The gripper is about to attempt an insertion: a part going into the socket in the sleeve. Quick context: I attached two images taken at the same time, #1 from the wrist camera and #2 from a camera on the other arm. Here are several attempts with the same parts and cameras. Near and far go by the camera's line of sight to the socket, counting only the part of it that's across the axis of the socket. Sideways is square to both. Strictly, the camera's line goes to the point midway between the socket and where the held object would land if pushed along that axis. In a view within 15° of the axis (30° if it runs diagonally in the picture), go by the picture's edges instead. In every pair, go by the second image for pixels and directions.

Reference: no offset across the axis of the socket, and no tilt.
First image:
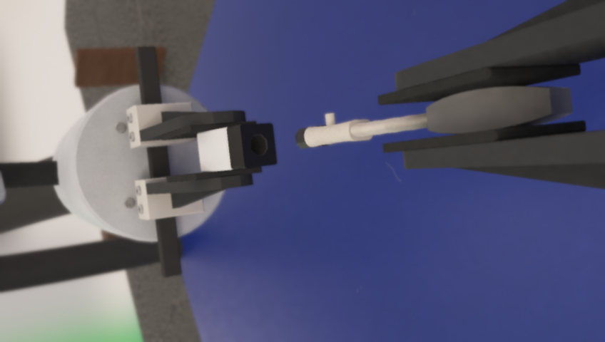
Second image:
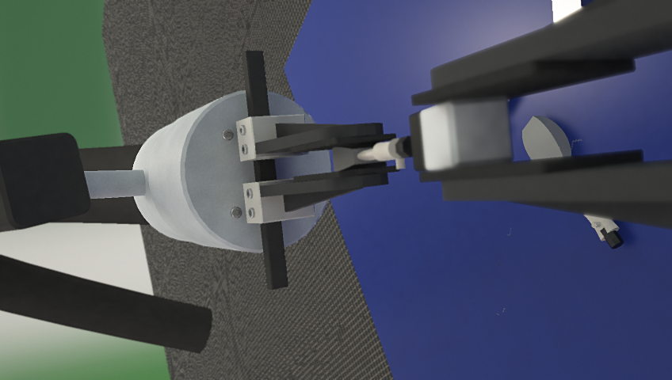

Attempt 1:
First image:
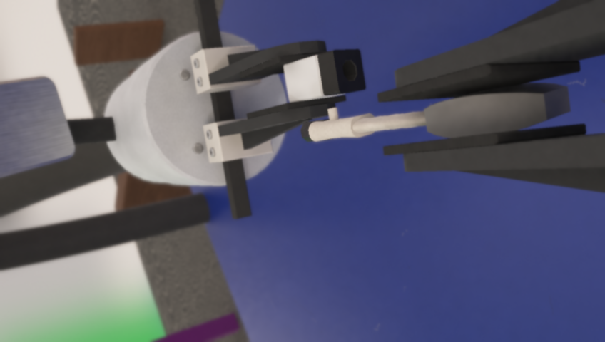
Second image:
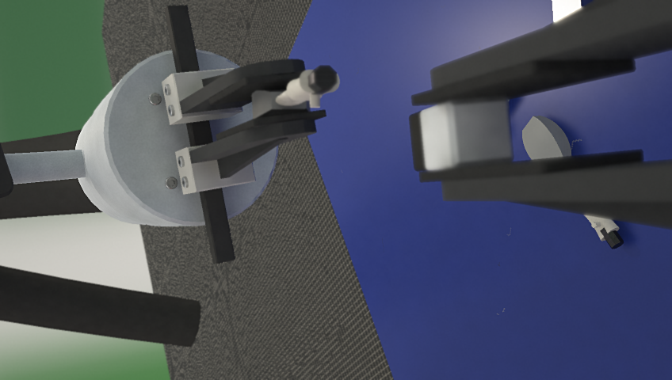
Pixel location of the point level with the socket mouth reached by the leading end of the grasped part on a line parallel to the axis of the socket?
(327, 76)

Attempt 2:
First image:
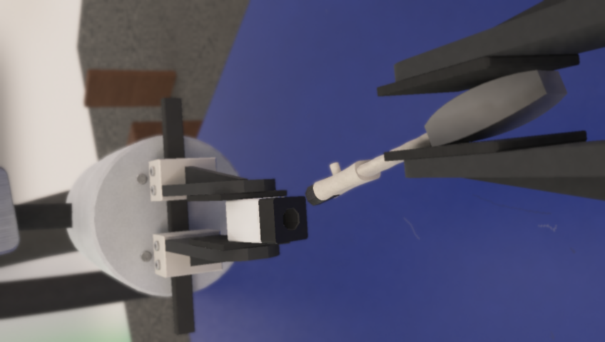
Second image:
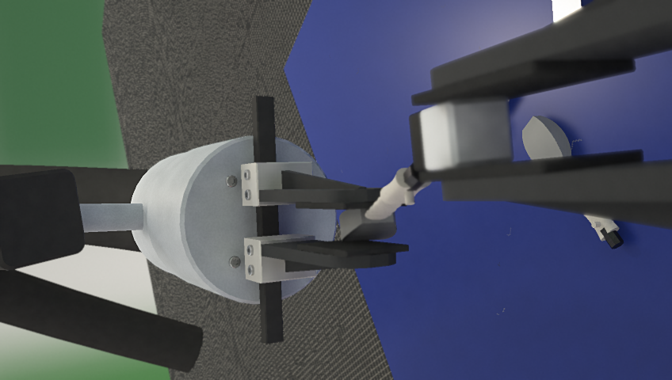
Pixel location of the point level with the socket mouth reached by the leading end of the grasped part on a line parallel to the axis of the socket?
(436, 169)

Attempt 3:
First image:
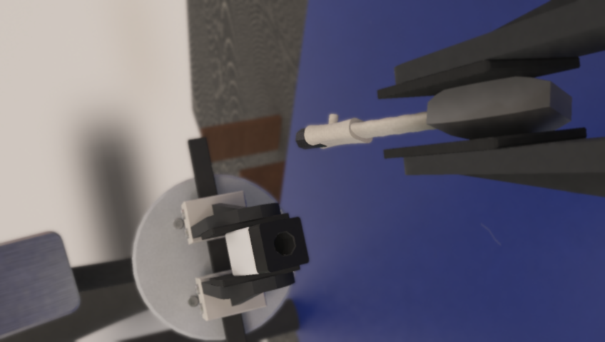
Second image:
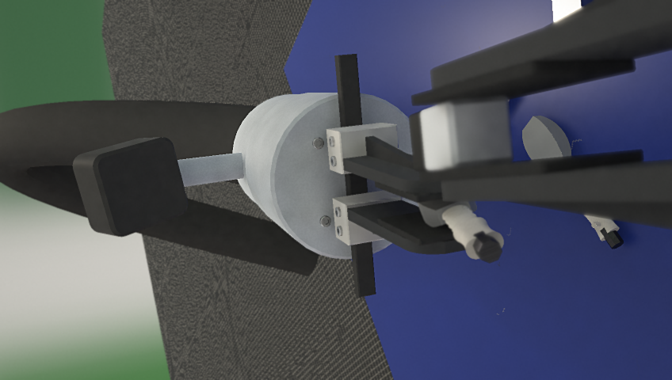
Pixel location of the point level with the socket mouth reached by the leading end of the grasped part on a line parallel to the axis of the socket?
(494, 252)

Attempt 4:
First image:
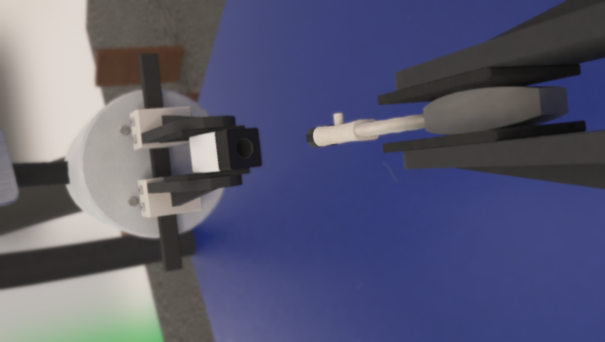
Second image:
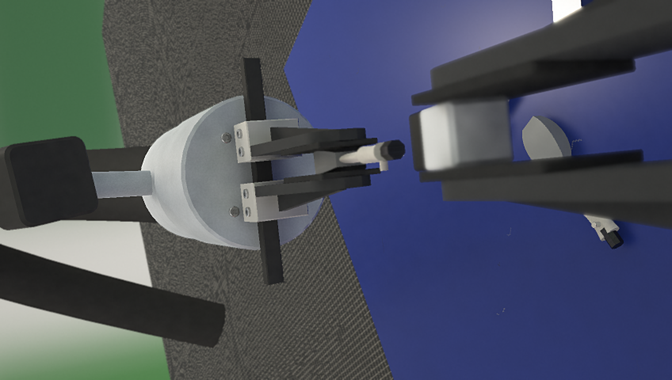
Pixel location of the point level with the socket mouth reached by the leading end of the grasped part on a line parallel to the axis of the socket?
(438, 140)
